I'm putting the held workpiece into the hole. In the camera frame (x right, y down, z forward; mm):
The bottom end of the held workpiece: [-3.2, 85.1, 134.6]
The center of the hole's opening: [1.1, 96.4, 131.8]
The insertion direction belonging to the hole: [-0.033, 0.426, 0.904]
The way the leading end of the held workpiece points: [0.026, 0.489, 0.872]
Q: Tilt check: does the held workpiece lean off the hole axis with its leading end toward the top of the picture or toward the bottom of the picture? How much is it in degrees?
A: Down, 4°
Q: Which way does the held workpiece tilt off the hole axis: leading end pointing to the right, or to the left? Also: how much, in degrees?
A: Right, 3°
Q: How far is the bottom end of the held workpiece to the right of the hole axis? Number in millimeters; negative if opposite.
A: -4.4
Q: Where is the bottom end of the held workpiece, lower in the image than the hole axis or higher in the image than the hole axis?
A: Higher
